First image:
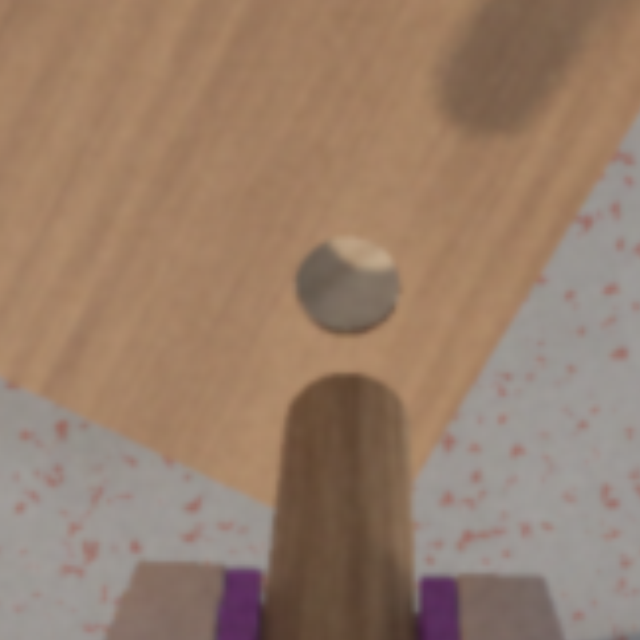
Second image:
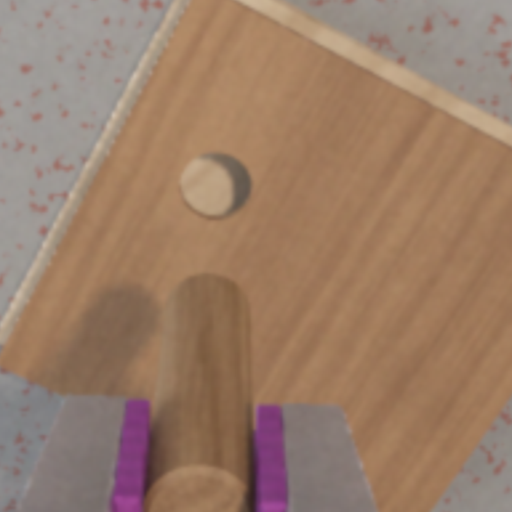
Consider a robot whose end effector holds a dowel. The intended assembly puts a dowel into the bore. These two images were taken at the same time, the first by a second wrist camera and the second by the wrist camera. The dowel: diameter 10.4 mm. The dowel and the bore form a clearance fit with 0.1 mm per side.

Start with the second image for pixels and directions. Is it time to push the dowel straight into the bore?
No. Move the dowel 0.5 mm right and 2.2 mm toward the camera. Then slide it straight in.

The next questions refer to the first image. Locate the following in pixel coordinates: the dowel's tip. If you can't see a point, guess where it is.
(347, 427)

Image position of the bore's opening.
(347, 287)

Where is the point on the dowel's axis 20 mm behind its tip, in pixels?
(342, 540)

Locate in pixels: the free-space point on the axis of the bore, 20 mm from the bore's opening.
(343, 363)

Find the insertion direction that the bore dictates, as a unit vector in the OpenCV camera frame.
[0.01, -0.36, 0.93]

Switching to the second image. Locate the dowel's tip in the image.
(207, 310)

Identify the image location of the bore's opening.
(216, 186)

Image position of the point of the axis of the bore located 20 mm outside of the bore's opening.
(214, 236)

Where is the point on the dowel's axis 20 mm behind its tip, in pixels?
(204, 387)

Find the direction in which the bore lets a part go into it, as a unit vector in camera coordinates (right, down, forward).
[0.01, -0.36, 0.93]

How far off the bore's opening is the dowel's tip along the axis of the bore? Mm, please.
39.0 mm

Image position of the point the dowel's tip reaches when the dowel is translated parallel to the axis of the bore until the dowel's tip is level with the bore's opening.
(211, 200)

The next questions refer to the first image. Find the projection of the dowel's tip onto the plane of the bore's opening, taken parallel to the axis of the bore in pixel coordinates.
(353, 266)

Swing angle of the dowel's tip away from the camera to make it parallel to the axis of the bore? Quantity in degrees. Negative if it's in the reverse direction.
0.0

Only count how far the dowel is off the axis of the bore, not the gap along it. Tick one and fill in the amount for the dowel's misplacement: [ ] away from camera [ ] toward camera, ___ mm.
Toward camera, 2.2 mm

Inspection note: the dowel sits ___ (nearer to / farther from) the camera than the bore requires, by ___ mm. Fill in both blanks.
Nearer to, 2.2 mm
